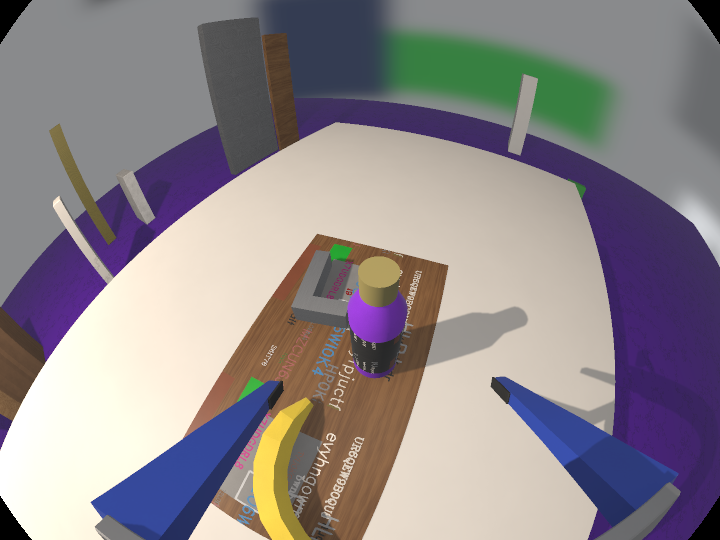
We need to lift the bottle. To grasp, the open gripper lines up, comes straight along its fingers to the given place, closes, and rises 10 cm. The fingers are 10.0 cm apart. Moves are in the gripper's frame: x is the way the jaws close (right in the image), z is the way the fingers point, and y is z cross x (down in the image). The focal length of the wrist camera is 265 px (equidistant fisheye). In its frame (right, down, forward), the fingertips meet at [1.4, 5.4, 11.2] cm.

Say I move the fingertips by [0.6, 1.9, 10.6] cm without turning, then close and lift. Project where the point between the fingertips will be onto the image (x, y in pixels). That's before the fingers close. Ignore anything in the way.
[387, 350]

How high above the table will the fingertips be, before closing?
6.3 cm

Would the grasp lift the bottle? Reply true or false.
false

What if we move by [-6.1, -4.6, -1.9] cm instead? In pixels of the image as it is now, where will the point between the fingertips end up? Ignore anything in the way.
[233, 293]

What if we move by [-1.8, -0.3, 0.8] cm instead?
[351, 375]

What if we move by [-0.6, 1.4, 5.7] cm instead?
[374, 368]

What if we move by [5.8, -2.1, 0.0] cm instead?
[511, 339]
